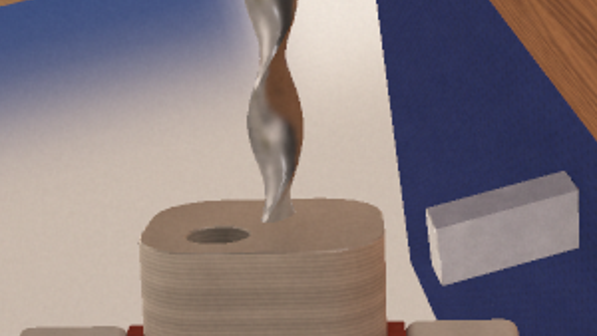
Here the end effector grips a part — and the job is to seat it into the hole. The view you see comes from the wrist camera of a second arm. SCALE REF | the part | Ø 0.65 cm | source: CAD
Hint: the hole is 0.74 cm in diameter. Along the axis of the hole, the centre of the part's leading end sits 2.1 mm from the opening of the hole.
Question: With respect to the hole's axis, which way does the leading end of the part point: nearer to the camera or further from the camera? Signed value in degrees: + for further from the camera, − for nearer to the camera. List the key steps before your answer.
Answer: If it were straight, the part would be seen about 75° from end-on
It's seen about 75° from end-on
Its tail end leans 75 - 75 = 0°
Answer: 0
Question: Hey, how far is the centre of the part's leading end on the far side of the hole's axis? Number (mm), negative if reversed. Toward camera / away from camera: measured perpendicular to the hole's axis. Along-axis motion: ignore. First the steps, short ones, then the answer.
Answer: Leading end at (278, 215), hole at (218, 234)
Gap along the axis ≈ 2.1 mm
Pushed straight in, it lands at (279, 233)
Its miss has a component of 2.3 px nearer to the camera
Scale that way ≈ 2.33 px/mm
Offset = 2.3 / 2.33 = 1.0 mm
Answer: -1.0
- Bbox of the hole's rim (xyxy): [186, 226, 249, 243]
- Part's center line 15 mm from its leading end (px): (274, 87)
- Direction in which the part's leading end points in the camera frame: [0.03, 0.99, 0.16]
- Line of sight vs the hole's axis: 74 degrees
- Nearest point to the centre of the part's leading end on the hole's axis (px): (217, 216)
